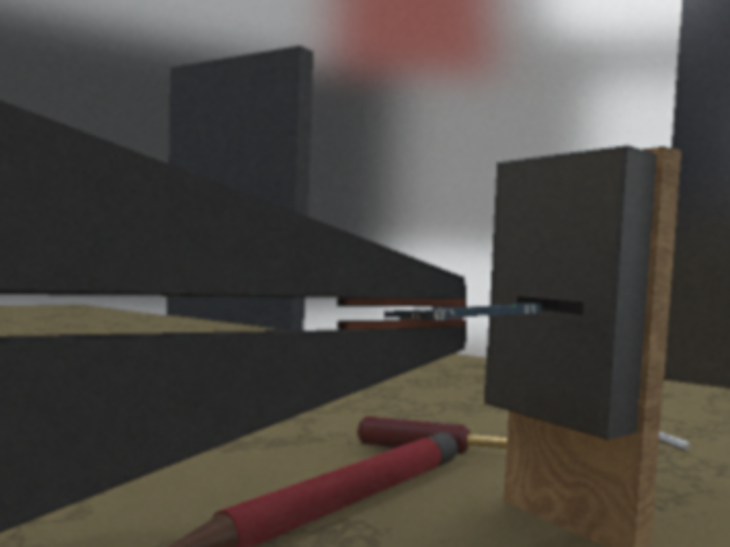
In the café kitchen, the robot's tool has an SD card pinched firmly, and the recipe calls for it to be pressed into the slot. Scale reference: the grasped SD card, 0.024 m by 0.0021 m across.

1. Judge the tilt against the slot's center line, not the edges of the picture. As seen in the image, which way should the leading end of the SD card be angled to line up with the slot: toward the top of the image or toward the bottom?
bottom

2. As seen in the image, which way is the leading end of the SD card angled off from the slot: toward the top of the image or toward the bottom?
top

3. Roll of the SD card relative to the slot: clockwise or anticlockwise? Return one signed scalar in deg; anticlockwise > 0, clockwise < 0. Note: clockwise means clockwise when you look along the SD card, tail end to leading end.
+5

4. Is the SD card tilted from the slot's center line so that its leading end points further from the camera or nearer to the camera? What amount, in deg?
5° nearer

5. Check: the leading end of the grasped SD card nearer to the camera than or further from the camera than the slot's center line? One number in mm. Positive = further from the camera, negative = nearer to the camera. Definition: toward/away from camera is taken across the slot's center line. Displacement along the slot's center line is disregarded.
-0.1
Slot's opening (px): [548, 305]
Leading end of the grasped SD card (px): [510, 308]
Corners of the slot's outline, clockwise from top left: [516, 295], [583, 301], [582, 315], [516, 307]
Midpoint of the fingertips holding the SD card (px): [463, 312]
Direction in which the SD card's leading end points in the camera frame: [0.77, -0.05, 0.63]
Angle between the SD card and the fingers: 4°

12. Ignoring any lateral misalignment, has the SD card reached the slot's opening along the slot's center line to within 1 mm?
No
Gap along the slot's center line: 15.5 mm
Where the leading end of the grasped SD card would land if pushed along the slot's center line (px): [548, 308]
